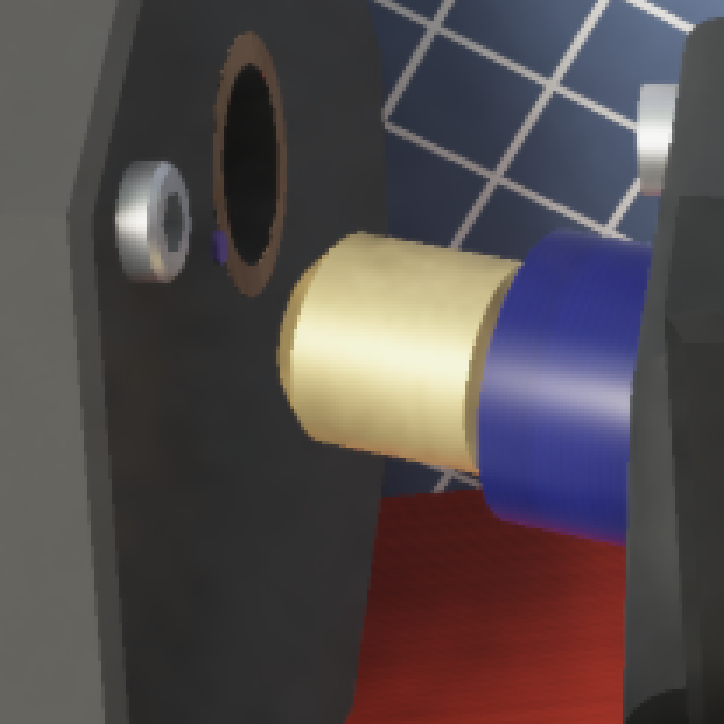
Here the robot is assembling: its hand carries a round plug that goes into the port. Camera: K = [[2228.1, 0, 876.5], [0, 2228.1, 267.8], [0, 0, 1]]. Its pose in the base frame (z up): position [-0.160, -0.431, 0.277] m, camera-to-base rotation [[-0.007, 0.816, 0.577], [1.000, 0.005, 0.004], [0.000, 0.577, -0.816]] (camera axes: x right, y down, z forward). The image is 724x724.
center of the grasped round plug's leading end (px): [316, 331]
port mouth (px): [251, 165]
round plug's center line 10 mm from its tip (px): [475, 362]
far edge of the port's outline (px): [278, 168]
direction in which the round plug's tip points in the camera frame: [-0.96, -0.17, 0.22]
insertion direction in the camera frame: [-1.00, -0.01, 0.00]
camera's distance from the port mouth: 14.7 cm
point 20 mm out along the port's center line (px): [565, 166]
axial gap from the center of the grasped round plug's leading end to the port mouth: 7 mm
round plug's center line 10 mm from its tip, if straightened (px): [489, 332]
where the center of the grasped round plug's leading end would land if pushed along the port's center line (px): [188, 331]
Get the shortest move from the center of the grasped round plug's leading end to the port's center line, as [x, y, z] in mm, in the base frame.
[-0.9, 0.0, -16.4]
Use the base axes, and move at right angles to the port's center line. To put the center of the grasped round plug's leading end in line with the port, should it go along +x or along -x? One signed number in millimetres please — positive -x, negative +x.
+1
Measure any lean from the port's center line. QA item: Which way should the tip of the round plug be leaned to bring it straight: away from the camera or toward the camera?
The tip should be leaned 13° toward the camera.
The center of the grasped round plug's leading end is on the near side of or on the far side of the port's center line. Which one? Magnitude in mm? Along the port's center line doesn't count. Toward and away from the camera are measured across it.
near side, 13 mm
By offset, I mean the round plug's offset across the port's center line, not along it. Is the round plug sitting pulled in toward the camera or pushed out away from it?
Pulled in toward the camera, 13 mm.
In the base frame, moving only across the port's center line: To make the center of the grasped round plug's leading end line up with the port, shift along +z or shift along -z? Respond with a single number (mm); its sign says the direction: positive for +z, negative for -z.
-16
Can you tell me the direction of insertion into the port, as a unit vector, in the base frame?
[0.00, -1.00, 0.00]
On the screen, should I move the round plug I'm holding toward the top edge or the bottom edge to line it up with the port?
top
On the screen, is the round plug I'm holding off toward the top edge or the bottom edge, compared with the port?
bottom
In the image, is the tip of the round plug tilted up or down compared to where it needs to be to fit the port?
up
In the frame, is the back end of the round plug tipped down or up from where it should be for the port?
down
